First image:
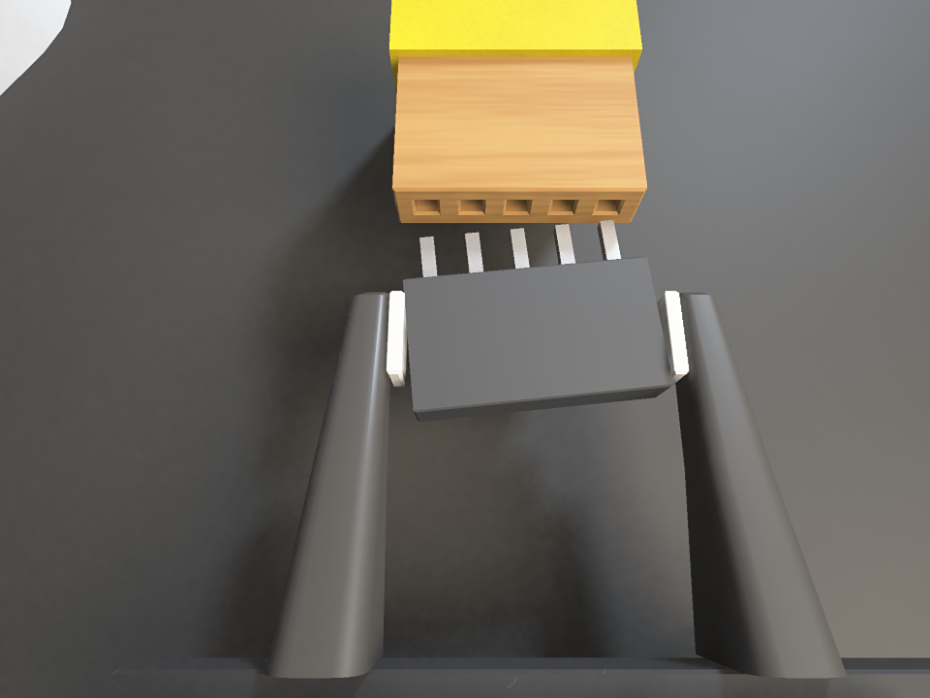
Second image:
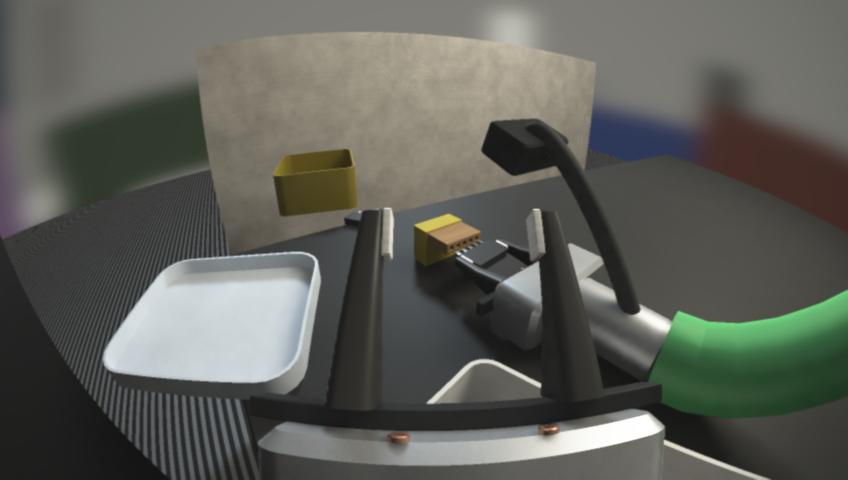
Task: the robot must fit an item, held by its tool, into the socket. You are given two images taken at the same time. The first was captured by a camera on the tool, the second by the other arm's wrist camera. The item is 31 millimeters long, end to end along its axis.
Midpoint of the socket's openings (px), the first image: x=517, y=207
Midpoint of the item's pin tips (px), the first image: x=516, y=231
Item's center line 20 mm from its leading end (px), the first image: x=531, y=338
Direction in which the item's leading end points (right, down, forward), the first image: [-0.10, -0.95, 0.29]
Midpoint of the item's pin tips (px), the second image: x=466, y=246
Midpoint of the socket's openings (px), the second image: x=464, y=243
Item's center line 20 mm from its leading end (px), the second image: x=483, y=255
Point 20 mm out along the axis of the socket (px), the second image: x=479, y=251
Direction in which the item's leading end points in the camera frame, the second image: [-0.69, -0.38, 0.62]
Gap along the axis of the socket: 3.3 mm
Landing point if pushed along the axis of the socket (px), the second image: x=464, y=245
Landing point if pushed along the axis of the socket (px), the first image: x=515, y=215
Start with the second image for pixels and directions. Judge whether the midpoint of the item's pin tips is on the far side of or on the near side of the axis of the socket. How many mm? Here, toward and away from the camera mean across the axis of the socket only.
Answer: 1.6 mm to the far side
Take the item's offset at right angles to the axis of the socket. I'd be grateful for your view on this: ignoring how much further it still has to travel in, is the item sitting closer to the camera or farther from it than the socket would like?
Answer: farther
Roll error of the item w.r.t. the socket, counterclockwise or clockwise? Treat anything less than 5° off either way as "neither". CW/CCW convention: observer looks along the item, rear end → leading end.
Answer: neither
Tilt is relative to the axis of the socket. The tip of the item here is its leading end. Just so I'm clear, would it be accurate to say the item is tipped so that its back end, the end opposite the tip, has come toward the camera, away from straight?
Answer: No
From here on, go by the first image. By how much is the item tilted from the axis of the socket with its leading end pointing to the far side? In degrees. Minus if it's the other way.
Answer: -3
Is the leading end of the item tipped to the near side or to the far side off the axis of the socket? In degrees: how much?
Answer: 3° to the near side
